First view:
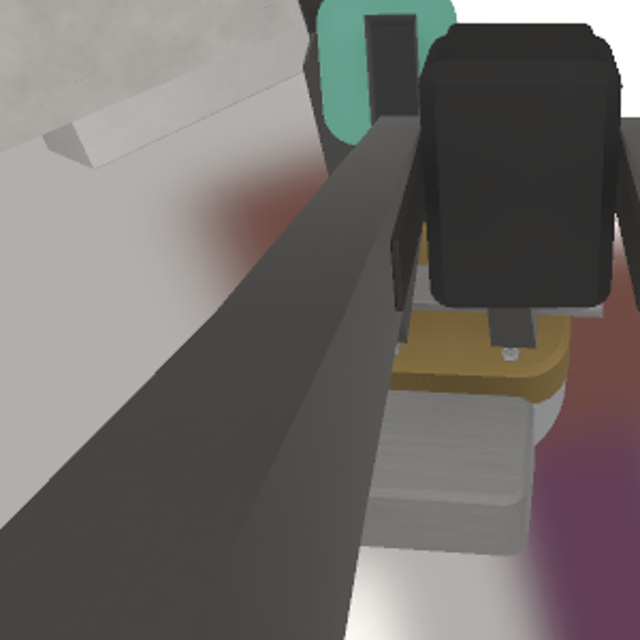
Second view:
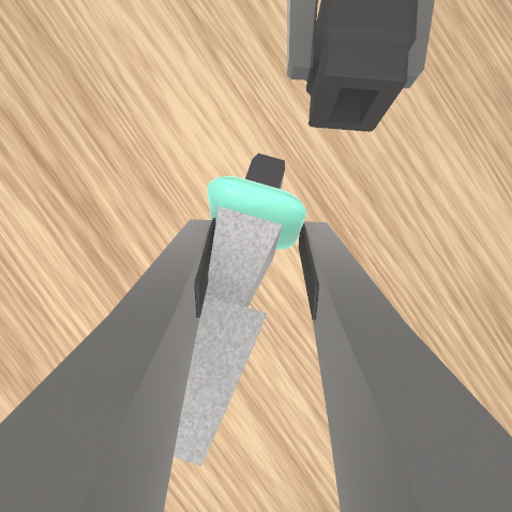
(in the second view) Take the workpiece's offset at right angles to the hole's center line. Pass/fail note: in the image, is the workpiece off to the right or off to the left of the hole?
Off to the left
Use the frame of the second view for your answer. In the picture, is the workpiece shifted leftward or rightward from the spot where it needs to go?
It's shifted leftward.
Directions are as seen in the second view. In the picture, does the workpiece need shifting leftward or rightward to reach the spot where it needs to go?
It needs shifting rightward.
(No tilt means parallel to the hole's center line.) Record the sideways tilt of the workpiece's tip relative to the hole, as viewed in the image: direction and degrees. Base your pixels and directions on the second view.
Right, 10.4°
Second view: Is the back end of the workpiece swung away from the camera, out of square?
No
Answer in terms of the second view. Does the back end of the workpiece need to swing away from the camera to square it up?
Yes
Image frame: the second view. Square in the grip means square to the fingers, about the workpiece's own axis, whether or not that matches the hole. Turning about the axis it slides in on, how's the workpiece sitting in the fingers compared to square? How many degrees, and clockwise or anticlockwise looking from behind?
2.5 degrees clockwise
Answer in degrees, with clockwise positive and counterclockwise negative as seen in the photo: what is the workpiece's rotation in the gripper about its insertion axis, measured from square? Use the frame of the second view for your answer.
+2.5°
